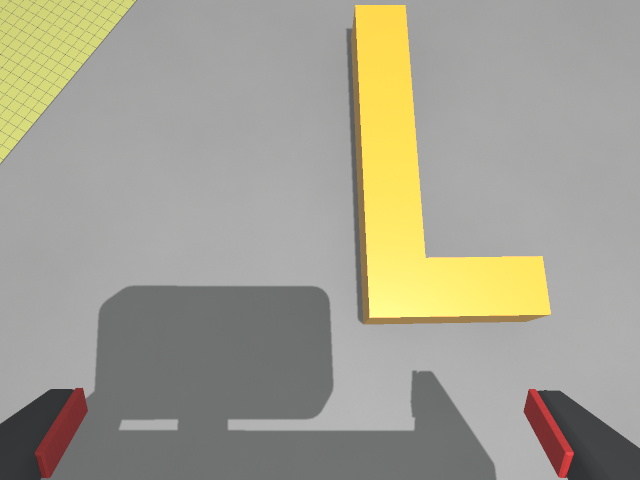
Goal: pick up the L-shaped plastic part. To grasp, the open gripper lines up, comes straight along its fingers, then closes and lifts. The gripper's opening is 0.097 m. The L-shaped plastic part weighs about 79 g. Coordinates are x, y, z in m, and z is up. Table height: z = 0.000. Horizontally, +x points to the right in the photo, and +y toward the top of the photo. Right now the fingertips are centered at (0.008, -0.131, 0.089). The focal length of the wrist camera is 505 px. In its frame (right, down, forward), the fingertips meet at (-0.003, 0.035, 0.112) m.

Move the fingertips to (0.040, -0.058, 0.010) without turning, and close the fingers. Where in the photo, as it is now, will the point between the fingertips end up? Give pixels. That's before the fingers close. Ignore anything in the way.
(386, 209)

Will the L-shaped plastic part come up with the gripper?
Yes.

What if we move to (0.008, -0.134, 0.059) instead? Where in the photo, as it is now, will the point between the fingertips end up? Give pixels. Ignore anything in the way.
(307, 407)

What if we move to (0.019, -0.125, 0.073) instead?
(352, 374)

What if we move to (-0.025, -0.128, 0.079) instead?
(174, 384)

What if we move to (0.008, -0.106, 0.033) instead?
(308, 317)

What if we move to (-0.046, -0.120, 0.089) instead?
(70, 347)

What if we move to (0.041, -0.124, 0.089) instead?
(454, 366)

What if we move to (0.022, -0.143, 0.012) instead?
(348, 427)

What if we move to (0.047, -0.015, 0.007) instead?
(398, 118)
